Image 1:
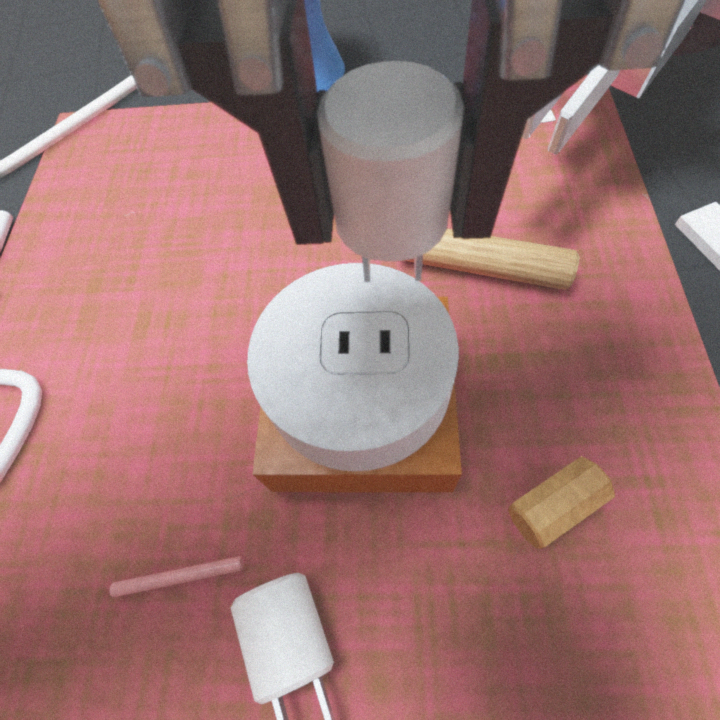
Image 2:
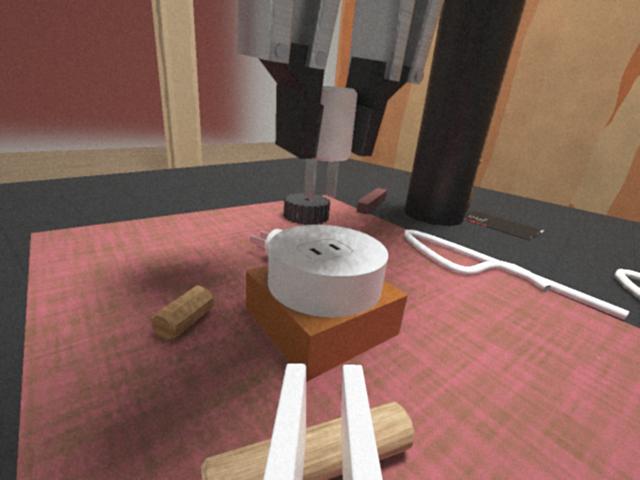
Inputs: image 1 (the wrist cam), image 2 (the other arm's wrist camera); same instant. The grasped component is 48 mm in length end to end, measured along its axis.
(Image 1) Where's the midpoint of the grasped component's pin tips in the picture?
(392, 272)
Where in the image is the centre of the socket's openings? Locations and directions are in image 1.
(364, 341)
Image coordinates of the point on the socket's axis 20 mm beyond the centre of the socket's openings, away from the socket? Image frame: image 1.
(359, 306)
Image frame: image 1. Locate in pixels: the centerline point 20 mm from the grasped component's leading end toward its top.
(391, 217)
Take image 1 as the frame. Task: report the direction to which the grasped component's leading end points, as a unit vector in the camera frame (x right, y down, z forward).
[0.07, 0.43, 0.90]
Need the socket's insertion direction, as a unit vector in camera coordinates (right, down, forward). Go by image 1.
[0.07, 0.45, 0.89]
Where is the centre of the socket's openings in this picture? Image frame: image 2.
(325, 249)
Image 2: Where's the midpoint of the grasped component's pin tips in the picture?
(320, 197)
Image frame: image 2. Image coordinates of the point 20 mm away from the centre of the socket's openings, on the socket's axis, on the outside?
(328, 213)
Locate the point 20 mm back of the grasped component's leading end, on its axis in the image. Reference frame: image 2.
(323, 154)
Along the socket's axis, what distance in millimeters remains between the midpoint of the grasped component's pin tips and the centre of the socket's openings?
30.6 mm
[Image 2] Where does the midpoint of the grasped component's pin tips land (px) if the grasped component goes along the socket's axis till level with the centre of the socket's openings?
(315, 254)
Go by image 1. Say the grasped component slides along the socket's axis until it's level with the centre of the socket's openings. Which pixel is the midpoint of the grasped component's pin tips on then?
(393, 332)
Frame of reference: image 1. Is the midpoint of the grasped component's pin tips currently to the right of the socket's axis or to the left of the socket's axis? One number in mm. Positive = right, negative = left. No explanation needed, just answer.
9.2
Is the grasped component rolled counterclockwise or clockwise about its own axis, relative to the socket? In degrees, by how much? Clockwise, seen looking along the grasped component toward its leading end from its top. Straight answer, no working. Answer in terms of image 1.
0.0°
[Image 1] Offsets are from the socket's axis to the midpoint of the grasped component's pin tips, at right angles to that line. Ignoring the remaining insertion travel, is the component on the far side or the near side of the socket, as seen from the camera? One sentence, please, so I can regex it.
It is on the far side.
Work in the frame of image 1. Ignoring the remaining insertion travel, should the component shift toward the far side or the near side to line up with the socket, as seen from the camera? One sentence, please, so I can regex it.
It should shift toward the near side.
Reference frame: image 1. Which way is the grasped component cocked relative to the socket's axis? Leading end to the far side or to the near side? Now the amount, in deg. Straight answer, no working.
1.0° to the far side
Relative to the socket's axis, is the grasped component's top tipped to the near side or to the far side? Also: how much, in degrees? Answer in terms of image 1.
1.0° to the near side
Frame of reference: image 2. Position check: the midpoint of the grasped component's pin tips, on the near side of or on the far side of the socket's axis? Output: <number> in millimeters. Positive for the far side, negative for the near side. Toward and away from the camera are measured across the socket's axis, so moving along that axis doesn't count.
-8.2
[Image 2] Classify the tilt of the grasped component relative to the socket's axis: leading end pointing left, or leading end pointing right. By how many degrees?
0.7° right
